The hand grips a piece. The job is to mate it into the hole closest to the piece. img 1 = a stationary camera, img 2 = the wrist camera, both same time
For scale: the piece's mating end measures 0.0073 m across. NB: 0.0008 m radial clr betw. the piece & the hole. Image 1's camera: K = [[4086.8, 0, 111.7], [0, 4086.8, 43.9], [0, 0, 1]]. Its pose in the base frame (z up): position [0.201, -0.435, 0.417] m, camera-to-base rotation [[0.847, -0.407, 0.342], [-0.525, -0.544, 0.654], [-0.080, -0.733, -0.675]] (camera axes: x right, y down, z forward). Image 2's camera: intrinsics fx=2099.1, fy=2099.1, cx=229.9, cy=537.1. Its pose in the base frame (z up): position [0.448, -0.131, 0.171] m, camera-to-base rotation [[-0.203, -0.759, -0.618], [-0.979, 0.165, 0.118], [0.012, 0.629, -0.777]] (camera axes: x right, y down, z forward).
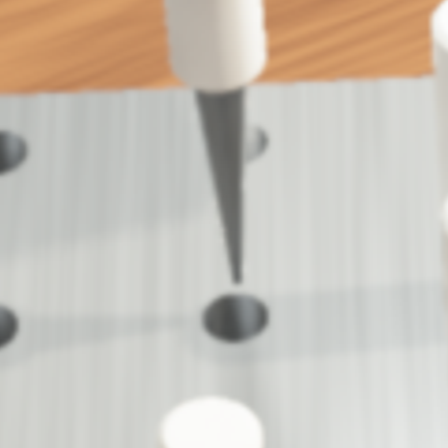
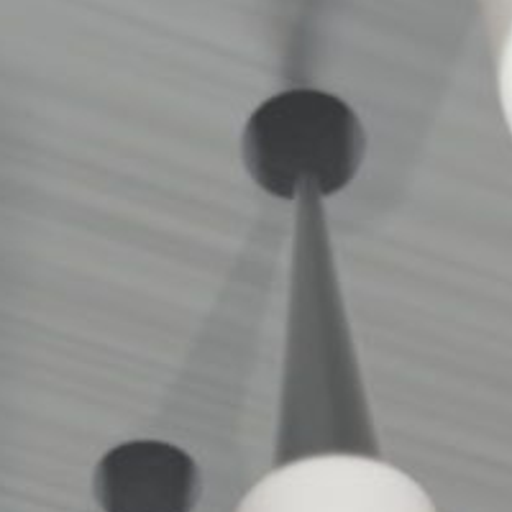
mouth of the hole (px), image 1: (235, 317)
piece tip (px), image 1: (237, 281)
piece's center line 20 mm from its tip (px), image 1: (227, 168)
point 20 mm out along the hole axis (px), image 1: (225, 206)
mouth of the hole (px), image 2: (303, 146)
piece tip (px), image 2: (306, 181)
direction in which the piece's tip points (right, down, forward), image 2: [-0.01, -0.63, 0.78]
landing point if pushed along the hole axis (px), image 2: (303, 136)
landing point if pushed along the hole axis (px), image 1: (240, 316)
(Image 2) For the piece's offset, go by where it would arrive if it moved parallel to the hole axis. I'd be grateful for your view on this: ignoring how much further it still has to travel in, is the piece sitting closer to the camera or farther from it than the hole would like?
closer
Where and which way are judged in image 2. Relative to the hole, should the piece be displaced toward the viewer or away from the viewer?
Away from the viewer
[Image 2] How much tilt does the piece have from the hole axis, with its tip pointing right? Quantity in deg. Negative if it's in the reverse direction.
0
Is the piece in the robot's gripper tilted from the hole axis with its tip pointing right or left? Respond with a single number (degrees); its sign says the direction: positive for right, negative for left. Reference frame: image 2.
0
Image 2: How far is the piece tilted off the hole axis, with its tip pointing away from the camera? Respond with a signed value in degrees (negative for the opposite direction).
0
